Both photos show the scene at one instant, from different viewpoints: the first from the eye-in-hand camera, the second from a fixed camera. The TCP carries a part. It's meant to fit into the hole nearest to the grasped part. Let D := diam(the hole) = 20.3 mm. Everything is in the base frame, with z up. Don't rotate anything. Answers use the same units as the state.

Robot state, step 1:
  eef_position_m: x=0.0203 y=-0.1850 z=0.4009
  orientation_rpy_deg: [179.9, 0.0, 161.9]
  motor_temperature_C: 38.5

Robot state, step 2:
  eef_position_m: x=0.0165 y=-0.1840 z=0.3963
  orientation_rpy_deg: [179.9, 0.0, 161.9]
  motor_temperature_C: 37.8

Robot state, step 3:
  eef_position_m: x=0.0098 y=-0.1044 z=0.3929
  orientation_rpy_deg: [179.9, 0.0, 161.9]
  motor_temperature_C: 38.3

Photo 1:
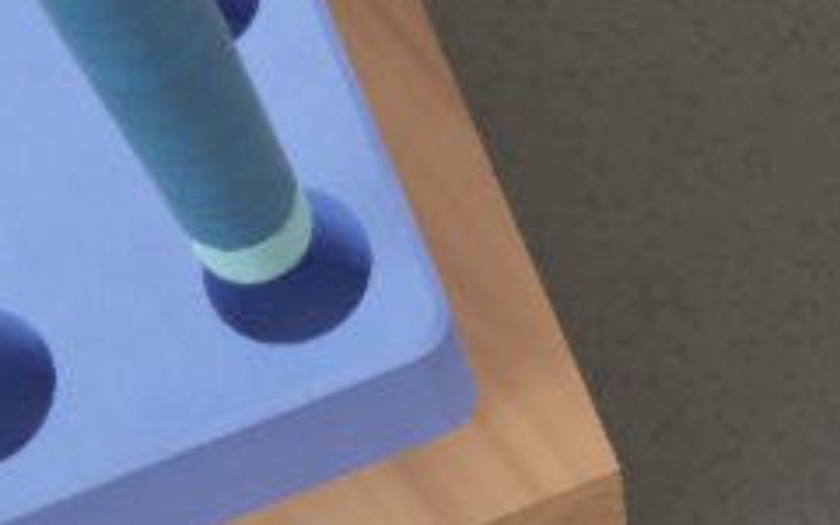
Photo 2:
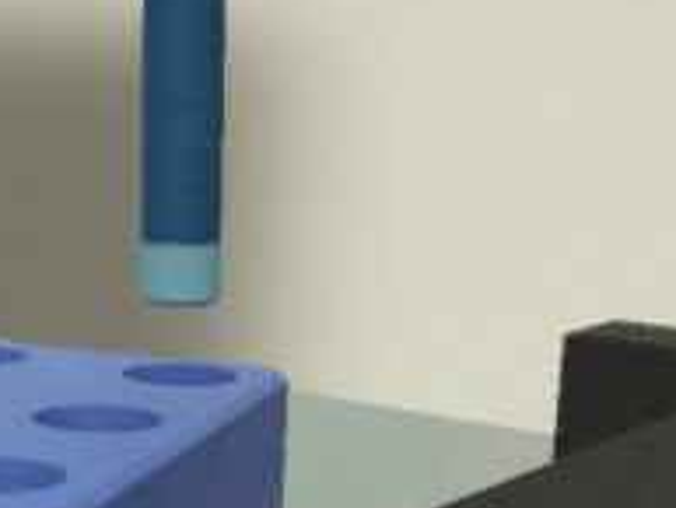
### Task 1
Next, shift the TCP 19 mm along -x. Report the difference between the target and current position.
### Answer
x=-0.0190 y=0.0000 z=0.0000
